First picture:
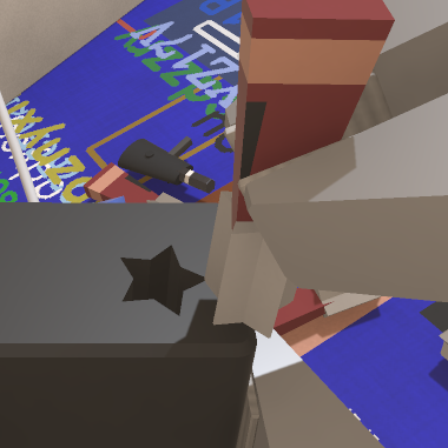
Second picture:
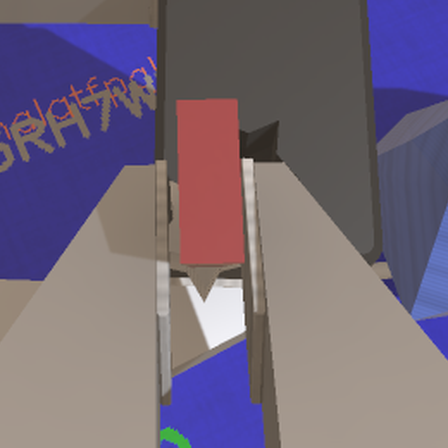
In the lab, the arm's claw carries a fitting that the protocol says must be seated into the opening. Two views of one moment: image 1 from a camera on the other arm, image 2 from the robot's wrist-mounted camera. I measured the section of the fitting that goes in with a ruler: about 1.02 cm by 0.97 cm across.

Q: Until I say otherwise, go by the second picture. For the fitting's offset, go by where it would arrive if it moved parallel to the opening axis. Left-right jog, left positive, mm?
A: -5.2 mm

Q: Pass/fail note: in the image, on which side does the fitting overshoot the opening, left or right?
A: Left

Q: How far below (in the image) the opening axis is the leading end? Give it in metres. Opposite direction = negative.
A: 0.0092

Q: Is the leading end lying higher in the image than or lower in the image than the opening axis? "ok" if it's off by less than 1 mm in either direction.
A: lower

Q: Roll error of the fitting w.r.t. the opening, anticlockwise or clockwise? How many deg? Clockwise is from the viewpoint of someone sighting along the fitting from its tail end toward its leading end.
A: anticlockwise, 2 deg

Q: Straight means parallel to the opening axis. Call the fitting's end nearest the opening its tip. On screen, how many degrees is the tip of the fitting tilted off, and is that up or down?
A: 2°, up

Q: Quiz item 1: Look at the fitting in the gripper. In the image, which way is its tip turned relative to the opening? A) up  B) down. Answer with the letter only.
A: A

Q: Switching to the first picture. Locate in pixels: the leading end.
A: (245, 303)

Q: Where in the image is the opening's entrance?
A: (160, 278)

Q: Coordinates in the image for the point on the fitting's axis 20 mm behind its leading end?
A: (277, 171)

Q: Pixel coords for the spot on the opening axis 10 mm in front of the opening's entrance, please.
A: (165, 219)

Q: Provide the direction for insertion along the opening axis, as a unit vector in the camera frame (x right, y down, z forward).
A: [-0.01, 0.80, 0.60]

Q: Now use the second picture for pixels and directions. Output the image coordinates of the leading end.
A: (202, 248)

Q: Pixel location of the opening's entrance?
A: (248, 162)

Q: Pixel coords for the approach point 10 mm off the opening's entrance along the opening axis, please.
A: (253, 139)

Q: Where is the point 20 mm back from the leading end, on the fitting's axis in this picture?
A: (205, 218)

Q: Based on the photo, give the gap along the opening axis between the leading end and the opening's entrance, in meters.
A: 0.0017 m

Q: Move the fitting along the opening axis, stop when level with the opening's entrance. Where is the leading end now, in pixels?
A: (202, 250)

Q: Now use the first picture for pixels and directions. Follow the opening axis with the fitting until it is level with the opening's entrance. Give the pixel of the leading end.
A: (244, 312)

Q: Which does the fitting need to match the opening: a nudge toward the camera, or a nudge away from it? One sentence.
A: It needs a nudge away from the camera.

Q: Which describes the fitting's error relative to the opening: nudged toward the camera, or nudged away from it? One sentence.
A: It's nudged toward the camera.

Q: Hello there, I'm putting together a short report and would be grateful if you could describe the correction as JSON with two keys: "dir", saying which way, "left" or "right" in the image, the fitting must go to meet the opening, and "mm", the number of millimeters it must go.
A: {"dir": "left", "mm": 10.1}

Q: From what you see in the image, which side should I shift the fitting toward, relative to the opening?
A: The left
